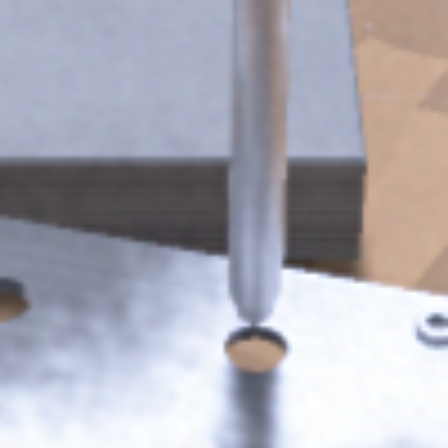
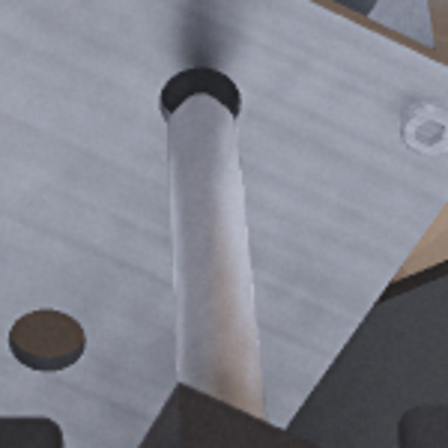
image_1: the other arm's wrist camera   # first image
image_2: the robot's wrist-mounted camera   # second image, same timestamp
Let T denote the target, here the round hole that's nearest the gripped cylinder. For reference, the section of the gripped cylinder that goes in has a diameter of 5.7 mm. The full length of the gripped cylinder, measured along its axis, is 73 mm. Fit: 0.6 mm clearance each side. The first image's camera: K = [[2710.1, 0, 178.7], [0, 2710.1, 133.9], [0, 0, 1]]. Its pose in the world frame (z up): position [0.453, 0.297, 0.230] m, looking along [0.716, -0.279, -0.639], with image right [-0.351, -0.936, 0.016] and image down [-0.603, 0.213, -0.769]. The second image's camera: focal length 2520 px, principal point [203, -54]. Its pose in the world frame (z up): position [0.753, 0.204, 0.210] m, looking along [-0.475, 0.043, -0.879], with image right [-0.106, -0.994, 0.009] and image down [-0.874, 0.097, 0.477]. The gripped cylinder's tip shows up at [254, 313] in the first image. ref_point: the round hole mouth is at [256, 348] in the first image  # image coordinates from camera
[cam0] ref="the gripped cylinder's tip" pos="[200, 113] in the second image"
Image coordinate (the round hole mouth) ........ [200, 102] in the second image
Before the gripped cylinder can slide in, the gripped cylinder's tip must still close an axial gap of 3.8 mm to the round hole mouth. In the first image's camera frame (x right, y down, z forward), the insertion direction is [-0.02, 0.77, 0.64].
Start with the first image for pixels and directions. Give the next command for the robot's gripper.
Tilt the gripped cylinder's tail end 8° closer to the camera, pivoting on its tip. Move the gripped cylinder 1.2 mm closer to the camera. Then push it straight in.
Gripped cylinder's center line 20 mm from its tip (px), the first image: [258, 151]
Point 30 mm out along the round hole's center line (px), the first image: [266, 127]
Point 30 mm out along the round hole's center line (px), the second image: [203, 320]
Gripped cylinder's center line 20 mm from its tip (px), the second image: [208, 224]
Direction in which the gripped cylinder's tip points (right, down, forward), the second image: [-0.03, -0.35, 0.94]
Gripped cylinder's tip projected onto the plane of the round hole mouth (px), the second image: [200, 89]
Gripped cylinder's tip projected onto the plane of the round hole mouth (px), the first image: [253, 339]

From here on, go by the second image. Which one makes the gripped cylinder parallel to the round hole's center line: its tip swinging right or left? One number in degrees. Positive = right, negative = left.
1
